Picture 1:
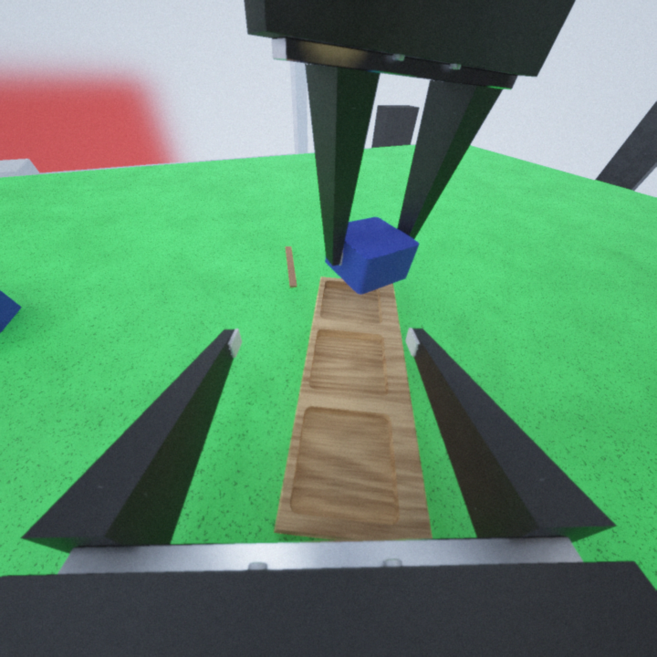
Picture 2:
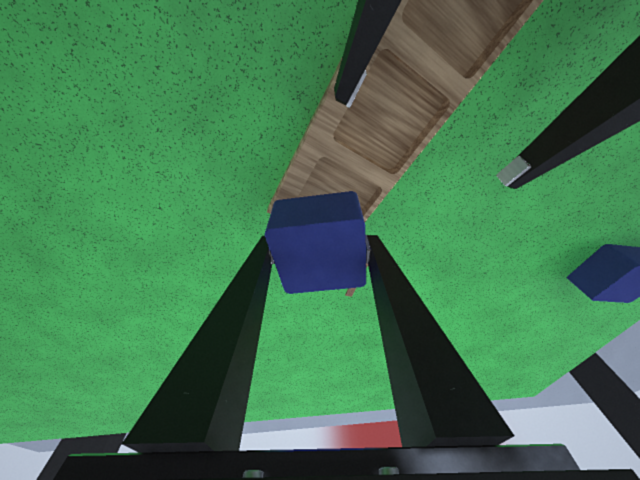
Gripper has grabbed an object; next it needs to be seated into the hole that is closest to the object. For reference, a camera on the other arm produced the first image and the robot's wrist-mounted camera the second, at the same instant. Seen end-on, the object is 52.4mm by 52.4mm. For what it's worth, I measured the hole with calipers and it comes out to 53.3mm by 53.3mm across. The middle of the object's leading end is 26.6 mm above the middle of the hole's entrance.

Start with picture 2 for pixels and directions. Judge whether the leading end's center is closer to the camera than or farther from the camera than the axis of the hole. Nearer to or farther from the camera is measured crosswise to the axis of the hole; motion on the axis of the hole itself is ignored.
Farther

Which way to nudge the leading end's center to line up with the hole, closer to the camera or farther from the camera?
Closer

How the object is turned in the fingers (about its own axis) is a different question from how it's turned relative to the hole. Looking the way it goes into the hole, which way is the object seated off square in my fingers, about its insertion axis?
Counterclockwise

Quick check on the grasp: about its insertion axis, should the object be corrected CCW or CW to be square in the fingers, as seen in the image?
CW

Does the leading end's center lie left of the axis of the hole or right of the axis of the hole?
Left

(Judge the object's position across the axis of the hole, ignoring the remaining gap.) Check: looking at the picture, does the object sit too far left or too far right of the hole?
Too far left

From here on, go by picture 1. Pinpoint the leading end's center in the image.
(365, 269)

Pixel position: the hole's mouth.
(351, 300)

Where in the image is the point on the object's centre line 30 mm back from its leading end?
(372, 235)

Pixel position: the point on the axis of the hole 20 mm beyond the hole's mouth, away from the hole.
(354, 282)

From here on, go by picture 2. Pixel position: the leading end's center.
(319, 229)

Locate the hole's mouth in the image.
(334, 202)

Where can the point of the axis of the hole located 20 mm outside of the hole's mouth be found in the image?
(337, 217)

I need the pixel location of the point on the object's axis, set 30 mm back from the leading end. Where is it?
(320, 260)

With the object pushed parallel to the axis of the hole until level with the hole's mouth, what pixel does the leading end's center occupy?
(318, 208)

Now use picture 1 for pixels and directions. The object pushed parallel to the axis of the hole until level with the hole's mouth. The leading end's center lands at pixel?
(360, 293)
